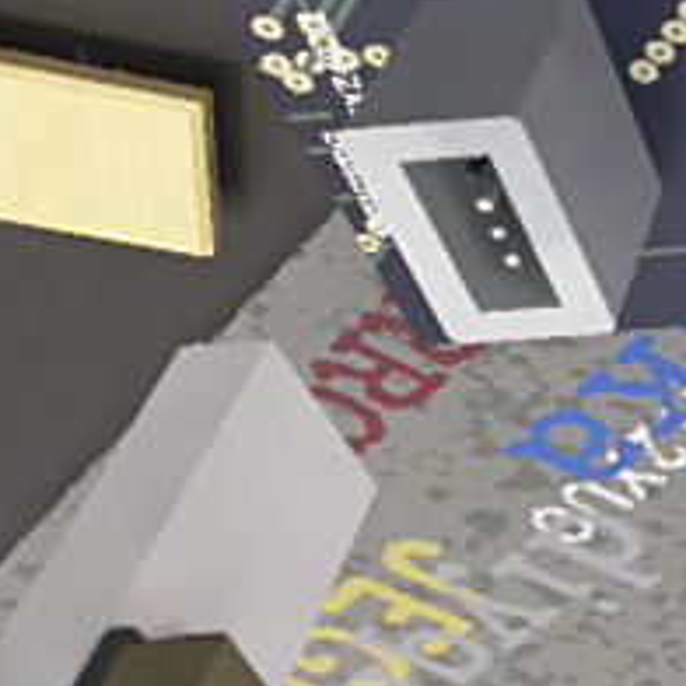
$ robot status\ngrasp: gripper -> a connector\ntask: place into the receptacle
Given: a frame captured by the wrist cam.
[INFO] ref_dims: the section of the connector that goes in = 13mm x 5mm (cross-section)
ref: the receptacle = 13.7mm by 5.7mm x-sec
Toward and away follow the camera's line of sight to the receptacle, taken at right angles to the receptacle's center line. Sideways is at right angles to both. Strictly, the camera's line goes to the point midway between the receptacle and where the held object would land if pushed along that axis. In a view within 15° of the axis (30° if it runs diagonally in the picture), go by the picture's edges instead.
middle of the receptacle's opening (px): x=483, y=237
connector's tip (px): x=285, y=415
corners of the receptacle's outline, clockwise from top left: x=397, y=161, x=489, y=154, x=563, y=306, x=478, y=313
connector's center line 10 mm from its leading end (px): x=196, y=582
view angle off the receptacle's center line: 51 degrees
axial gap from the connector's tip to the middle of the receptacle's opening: 13.8 mm
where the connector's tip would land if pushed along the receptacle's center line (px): x=384, y=230
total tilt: 0 degrees
